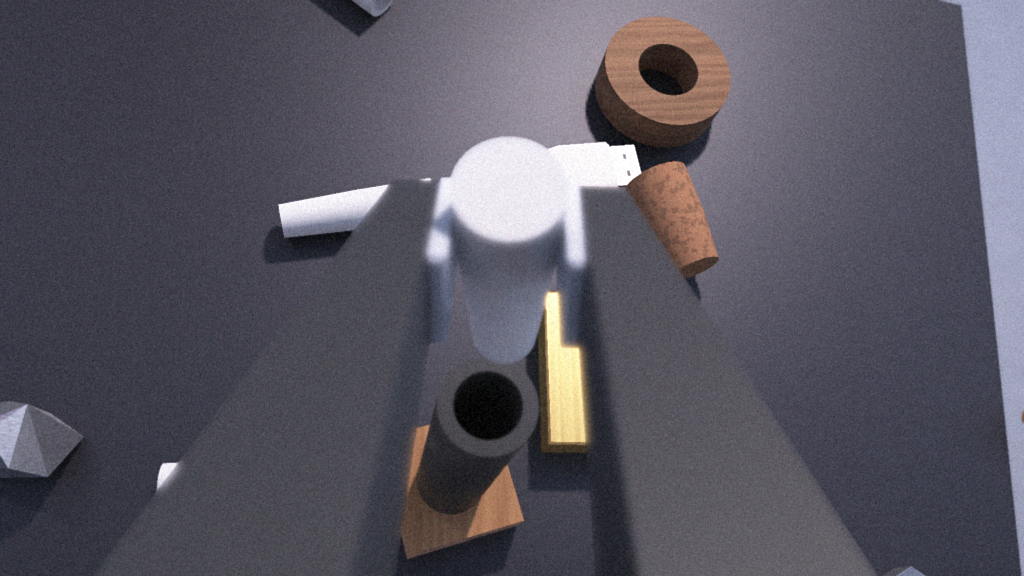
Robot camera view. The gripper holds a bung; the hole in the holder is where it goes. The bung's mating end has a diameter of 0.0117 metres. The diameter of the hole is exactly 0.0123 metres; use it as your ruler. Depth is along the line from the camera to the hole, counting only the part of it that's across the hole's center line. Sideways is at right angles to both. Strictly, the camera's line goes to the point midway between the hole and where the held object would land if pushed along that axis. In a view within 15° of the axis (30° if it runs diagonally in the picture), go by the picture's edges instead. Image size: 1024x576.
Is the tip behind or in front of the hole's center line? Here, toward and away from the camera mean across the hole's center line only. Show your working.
Tip at [504, 333], hole at [488, 405]
Gap along the axis ≈ 21.4 mm
Pushed straight in, it lands at [487, 372]
Its miss has a component of 29.3 px away from the viewer
Scale that way ≈ 5.51 px/mm
Offset = 29.3 / 5.51 = 5.3 mm
So: Behind

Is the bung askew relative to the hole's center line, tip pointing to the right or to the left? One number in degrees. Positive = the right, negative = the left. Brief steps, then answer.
Tip at [504, 333]
30 mm back along its center line: [507, 248]
If it were straight, that would be at [539, 252]
The difference has a component of 30.6 px to the left
At about 8.31 px/mm, that's 30.6 / 8.31 = 3.7 mm
Its back end leans asin(3.7 / 30) = 7° that way, so its tip points to the right
So: 7

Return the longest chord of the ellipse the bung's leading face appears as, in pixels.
63 px

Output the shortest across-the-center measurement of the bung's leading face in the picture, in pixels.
59 px

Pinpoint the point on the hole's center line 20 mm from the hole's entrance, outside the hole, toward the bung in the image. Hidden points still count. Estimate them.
[504, 373]

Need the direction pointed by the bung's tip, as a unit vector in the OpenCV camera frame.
[-0.02, 0.39, 0.92]
